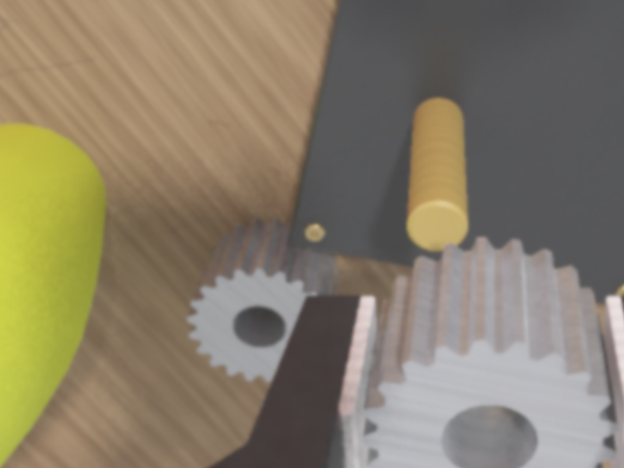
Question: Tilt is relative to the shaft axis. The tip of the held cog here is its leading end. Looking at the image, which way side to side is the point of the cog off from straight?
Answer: Right

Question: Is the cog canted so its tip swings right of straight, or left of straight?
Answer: Right

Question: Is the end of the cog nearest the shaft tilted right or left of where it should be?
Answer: right

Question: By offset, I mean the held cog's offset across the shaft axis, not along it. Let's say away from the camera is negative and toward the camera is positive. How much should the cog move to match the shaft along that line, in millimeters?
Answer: +1 mm

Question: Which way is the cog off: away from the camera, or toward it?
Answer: away

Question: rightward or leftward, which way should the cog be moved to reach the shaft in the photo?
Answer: leftward
